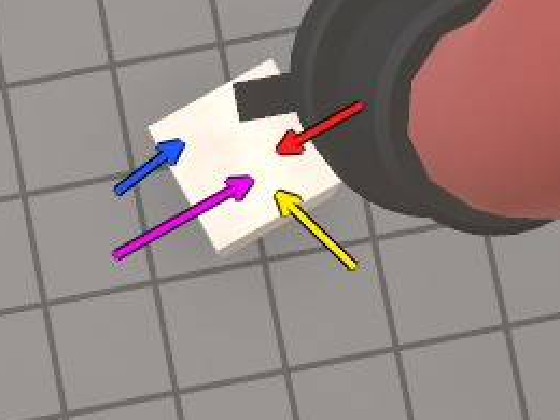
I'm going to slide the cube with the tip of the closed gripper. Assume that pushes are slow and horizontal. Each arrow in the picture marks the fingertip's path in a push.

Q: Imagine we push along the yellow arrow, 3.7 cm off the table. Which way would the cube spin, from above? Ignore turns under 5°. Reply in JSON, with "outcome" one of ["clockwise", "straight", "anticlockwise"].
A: {"outcome": "straight"}
